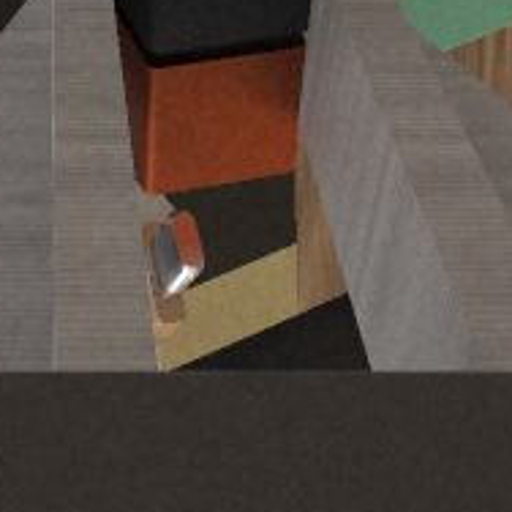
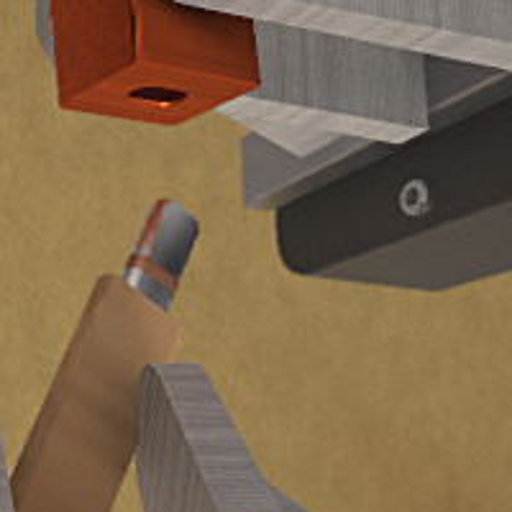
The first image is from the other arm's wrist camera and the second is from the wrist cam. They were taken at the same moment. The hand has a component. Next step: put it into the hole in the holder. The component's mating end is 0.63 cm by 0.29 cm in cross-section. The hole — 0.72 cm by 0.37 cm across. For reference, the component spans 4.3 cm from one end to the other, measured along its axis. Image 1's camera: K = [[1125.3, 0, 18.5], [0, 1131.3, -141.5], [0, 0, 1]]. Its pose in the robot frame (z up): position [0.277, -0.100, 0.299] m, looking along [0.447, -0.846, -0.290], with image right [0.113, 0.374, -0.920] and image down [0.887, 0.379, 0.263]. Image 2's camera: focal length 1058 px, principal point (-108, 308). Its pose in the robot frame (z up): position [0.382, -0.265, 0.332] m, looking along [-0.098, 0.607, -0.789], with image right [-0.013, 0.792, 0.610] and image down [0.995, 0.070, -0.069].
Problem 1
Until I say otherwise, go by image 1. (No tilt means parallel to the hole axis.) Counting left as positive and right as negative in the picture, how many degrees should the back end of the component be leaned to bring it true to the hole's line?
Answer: -12°

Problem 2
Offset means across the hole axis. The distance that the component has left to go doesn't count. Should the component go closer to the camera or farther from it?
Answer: Farther

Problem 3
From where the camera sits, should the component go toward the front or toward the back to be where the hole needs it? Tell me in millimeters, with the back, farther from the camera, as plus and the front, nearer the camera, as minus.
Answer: +1 mm

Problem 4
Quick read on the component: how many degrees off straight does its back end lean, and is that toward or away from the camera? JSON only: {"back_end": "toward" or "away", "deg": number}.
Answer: {"back_end": "away", "deg": 30}

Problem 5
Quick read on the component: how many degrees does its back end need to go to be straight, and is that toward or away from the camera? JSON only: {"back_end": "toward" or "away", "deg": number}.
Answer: {"back_end": "toward", "deg": 30}

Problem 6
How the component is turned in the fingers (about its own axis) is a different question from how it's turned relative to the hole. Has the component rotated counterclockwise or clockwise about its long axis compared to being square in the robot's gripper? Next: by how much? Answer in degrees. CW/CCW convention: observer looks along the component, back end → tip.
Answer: clockwise, 31°
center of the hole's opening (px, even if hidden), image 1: (187, 121)
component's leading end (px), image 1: (187, 239)
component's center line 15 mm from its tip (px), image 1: (156, 278)
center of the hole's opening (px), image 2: (158, 96)
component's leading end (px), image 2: (177, 213)
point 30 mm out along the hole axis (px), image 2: (184, 369)
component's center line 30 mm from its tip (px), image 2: (77, 454)
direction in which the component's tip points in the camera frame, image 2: [0.43, -0.81, 0.40]
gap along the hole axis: 13 mm
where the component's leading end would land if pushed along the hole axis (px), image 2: (166, 98)
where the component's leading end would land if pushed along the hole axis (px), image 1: (193, 129)
